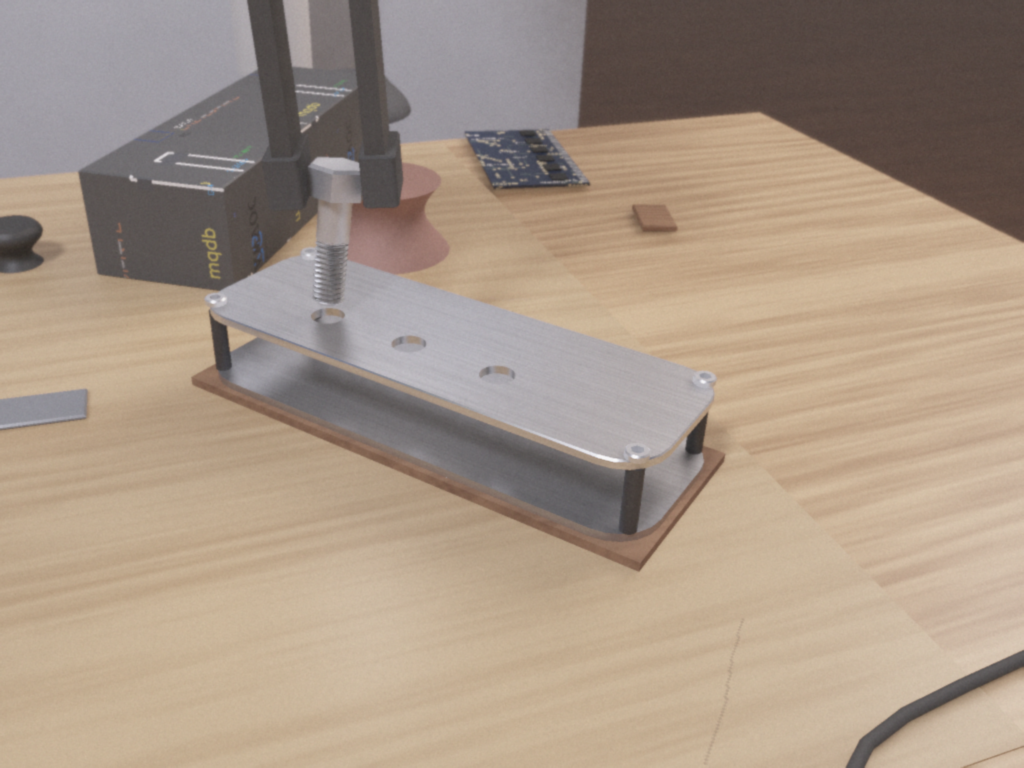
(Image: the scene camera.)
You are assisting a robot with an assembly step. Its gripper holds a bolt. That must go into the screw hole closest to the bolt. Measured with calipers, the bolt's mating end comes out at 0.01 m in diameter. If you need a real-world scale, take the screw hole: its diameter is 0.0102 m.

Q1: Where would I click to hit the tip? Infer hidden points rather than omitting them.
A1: [327, 300]
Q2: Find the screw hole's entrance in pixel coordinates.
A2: [327, 315]
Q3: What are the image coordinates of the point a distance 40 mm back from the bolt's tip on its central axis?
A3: [338, 170]
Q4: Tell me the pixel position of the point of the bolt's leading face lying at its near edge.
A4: [328, 306]
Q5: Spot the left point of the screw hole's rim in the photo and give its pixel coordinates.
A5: [310, 316]
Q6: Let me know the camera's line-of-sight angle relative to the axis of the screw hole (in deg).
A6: 63 degrees
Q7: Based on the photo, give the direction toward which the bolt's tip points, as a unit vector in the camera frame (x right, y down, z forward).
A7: [-0.15, 0.90, 0.41]
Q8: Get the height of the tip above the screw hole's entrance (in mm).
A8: 4.3 mm
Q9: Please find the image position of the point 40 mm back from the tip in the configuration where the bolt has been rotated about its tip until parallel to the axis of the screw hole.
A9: [319, 173]
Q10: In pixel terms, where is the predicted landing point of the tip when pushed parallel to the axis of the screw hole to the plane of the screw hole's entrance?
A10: [328, 313]
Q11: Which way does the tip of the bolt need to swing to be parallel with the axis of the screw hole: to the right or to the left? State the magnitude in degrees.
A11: right, 8 degrees
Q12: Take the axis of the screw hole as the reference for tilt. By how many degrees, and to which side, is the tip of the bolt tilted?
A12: 8° to the left
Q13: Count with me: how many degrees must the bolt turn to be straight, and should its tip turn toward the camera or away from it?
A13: 5 degrees, away from the camera.
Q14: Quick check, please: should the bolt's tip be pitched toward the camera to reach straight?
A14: No
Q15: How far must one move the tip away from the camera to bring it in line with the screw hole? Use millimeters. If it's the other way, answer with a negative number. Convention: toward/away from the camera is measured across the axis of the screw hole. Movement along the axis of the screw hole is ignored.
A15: -1.8
